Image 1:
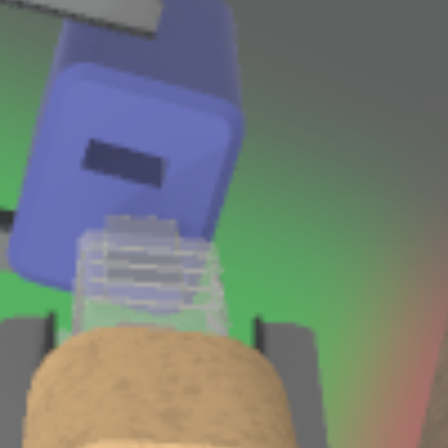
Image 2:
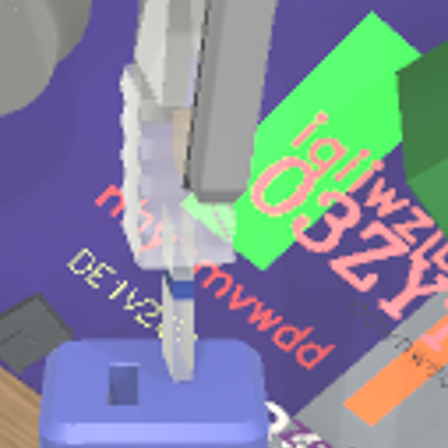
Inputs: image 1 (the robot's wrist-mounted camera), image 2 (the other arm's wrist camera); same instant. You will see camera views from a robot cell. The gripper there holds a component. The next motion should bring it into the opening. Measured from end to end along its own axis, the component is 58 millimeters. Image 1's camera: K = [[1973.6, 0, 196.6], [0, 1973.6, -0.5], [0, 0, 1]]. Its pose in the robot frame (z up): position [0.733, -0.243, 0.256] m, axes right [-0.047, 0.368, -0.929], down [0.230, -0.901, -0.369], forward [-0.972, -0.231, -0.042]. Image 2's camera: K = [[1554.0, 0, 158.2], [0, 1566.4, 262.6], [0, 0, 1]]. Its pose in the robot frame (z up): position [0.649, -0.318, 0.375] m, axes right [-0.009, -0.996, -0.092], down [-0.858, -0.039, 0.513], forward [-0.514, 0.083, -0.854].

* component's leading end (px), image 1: (140, 226)
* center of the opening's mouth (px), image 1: (125, 164)
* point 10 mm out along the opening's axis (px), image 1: (122, 202)
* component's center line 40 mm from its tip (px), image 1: (154, 429)
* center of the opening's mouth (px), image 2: (123, 384)
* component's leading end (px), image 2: (177, 365)
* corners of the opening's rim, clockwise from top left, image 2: (109, 364), (138, 364), (137, 404), (107, 404)
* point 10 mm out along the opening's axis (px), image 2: (122, 295)
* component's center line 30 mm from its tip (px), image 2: (178, 82)
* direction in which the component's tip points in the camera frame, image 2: [0.00, 0.91, 0.42]
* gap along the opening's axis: 0 mm
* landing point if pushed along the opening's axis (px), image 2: (177, 368)
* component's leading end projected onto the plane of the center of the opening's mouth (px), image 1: (140, 225)
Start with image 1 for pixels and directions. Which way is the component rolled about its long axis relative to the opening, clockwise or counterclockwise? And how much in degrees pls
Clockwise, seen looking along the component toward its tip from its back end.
counterclockwise, 9°
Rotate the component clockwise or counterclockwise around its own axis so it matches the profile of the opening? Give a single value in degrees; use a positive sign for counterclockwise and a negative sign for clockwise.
-9
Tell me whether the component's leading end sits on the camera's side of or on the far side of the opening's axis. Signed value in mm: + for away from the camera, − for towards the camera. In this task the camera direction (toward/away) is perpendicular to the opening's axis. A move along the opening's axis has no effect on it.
+6
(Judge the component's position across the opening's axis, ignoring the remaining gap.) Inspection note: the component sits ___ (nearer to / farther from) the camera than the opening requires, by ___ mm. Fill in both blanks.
Farther from, 6 mm
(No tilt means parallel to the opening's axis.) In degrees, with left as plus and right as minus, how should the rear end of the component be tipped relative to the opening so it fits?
+3°
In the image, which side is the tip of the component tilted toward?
Left
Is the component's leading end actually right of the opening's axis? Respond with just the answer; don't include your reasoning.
yes
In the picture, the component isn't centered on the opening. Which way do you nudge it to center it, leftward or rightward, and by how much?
Leftward, 2 mm
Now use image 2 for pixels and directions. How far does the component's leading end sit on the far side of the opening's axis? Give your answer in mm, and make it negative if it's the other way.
+3
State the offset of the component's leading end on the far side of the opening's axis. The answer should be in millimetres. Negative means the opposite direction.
+3
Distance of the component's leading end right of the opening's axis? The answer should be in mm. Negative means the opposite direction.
+5
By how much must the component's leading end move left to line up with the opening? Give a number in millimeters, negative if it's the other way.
+5
